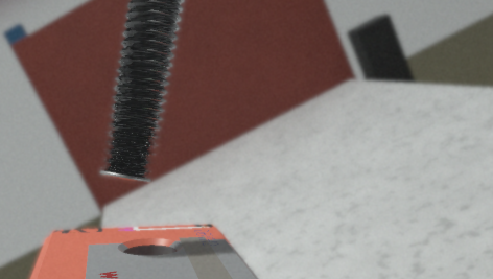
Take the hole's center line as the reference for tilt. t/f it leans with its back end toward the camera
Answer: false
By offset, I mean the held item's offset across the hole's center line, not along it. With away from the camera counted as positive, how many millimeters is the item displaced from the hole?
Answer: -2.9 mm
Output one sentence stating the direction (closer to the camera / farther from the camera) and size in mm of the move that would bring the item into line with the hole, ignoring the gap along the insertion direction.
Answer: Move it 2.9 mm farther from the camera.
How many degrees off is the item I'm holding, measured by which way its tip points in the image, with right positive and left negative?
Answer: -12°
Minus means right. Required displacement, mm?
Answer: -4.3 mm
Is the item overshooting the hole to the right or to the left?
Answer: left
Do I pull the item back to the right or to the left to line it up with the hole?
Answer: right
